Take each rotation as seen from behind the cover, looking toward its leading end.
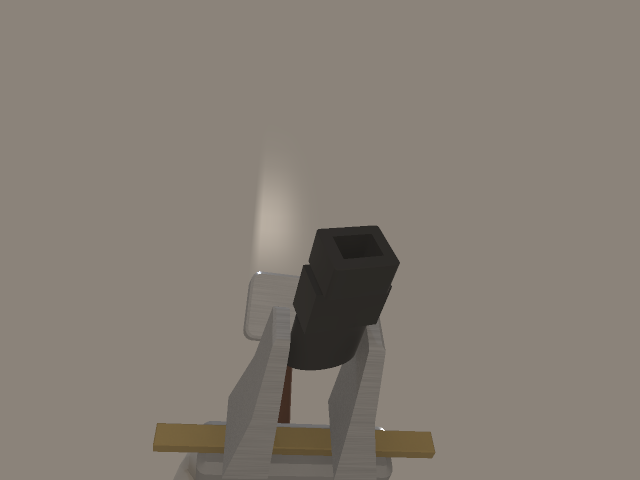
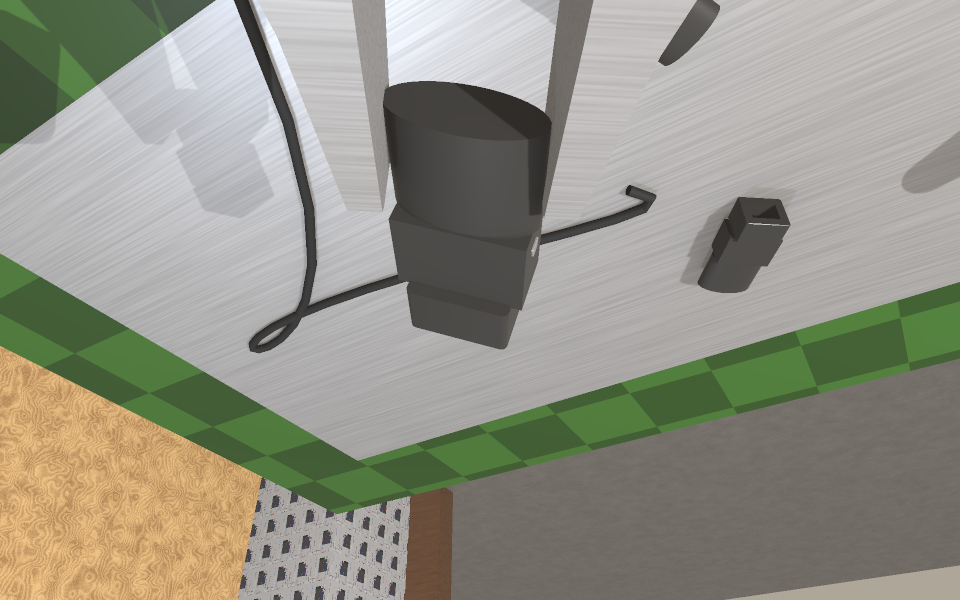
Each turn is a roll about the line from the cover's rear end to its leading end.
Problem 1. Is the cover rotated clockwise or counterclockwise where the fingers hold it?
Clockwise
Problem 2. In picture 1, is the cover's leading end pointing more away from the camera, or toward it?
Toward
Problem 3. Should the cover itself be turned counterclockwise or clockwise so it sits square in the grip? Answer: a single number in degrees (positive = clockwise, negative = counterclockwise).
-16
